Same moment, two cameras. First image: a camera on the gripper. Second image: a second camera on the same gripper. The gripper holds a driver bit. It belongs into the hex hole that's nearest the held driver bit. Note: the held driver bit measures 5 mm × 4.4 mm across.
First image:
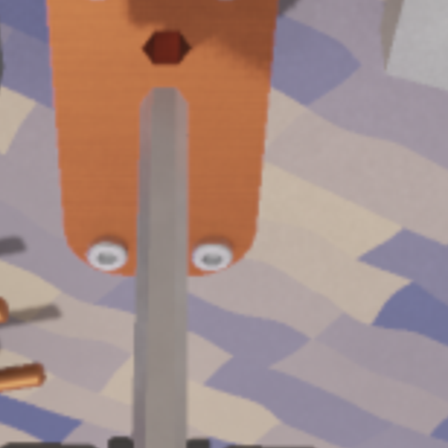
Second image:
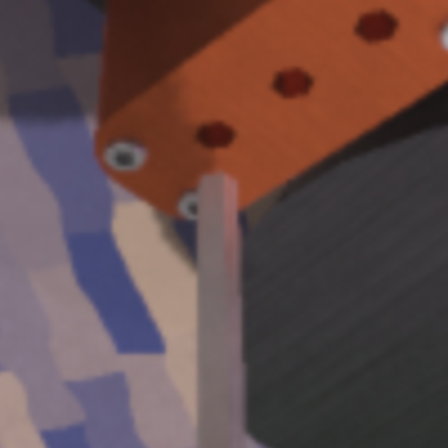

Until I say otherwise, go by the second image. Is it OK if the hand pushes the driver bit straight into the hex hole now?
Yes. It's lined up and straight, so slide it straight in.
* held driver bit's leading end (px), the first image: (164, 101)
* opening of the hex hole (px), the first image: (166, 48)
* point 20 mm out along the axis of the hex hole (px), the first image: (164, 182)
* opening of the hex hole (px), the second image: (215, 135)
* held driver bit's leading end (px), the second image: (217, 183)
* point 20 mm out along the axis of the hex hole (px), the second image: (217, 257)
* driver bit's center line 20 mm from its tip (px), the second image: (219, 316)
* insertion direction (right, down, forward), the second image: [0.04, -0.66, 0.75]
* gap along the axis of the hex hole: 8 mm
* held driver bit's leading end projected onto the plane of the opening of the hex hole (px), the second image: (216, 136)
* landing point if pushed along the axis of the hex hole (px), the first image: (164, 48)
